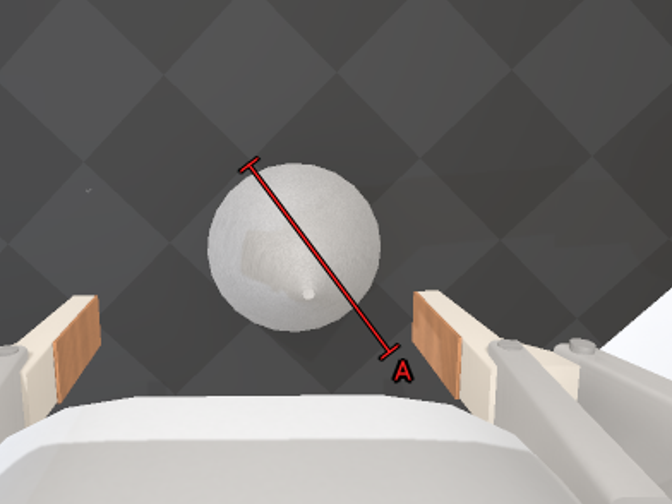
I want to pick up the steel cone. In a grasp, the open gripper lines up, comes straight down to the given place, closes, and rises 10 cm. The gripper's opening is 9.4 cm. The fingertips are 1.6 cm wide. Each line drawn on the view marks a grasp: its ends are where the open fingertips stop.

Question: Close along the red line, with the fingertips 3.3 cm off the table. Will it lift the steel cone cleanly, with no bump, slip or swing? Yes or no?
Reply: No
